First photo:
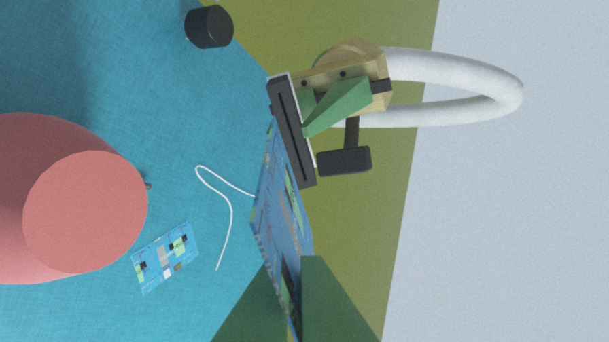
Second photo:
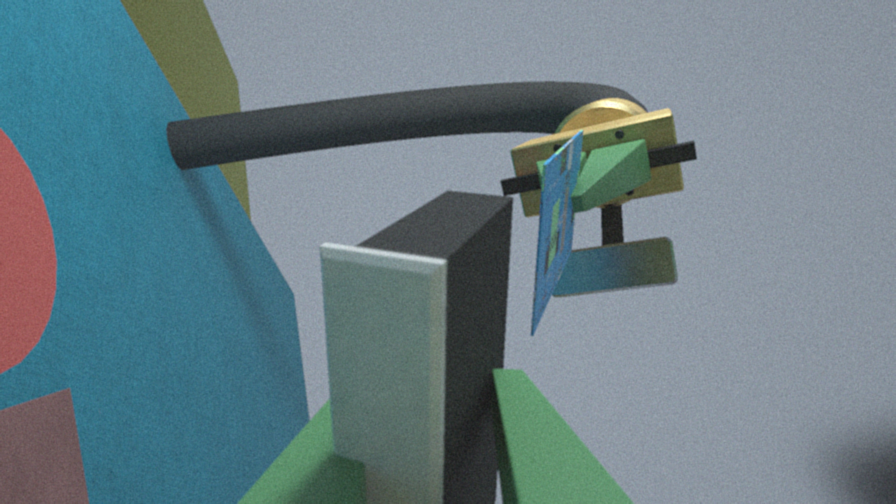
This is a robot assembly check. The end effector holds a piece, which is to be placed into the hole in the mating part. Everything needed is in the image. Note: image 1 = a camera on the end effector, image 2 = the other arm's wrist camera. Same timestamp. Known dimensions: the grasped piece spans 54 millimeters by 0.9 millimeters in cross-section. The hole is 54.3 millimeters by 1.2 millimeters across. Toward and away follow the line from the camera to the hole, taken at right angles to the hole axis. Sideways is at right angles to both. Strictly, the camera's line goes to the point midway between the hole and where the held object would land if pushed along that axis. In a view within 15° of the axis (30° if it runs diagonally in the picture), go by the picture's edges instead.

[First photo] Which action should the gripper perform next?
It's lined up and straight, so guide it straight in.
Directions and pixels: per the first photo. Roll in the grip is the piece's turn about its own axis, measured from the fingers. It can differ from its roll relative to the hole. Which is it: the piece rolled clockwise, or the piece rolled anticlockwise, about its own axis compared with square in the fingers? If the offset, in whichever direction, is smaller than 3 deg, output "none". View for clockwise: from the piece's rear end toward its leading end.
Anticlockwise
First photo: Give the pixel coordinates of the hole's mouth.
[292, 138]
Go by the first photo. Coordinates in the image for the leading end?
[293, 177]
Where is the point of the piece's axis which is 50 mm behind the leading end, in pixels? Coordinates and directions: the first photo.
[294, 241]
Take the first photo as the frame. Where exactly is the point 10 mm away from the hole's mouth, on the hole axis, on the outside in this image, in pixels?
[292, 143]
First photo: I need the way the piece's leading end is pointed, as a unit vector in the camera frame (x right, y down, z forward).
[-0.04, -0.34, 0.94]
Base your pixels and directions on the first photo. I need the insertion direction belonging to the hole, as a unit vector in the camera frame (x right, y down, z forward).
[-0.04, -0.34, 0.94]
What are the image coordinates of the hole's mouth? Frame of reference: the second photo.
[473, 358]
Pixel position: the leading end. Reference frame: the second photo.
[537, 255]
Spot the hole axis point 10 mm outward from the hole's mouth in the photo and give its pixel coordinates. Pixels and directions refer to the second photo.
[488, 335]
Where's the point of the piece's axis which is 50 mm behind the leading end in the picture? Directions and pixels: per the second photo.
[563, 212]
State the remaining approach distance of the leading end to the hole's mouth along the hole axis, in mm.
62 mm
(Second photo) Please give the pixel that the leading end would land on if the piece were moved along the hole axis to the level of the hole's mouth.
[473, 357]
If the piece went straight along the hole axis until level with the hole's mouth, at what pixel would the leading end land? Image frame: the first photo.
[292, 138]
